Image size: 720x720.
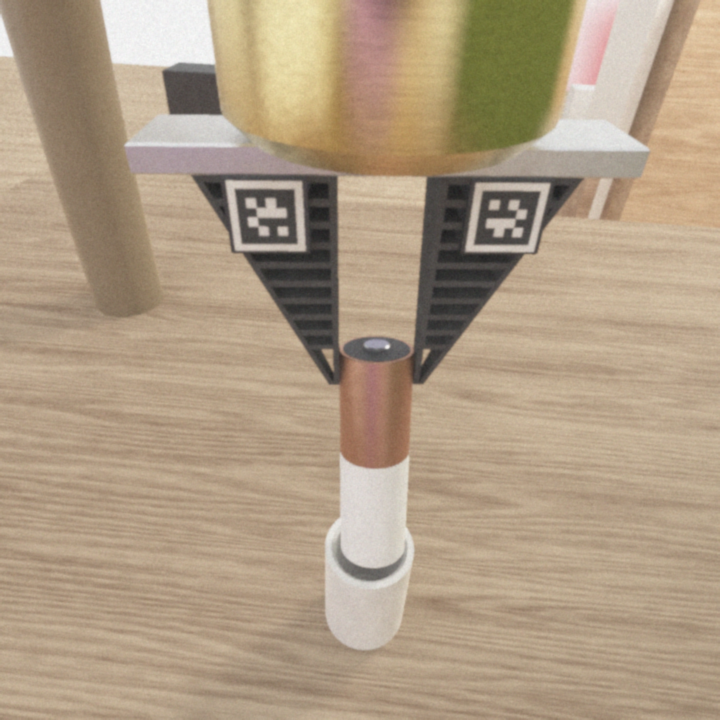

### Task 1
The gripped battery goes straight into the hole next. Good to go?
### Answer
Not yet. Swing the gripped battery's top 3° right and 16° toward the camera, pivoting on its leading end. Move the gripped battery 1 mm left and 1 mm away from the camera. Then slide it straight in.
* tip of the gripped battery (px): (372, 544)
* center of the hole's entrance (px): (369, 546)
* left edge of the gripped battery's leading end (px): (341, 542)
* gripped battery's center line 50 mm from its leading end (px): (375, 411)
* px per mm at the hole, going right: 3.0
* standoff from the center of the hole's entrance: 3 mm
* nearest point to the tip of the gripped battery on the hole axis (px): (370, 541)
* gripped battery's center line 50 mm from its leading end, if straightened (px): (382, 441)
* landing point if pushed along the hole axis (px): (372, 549)
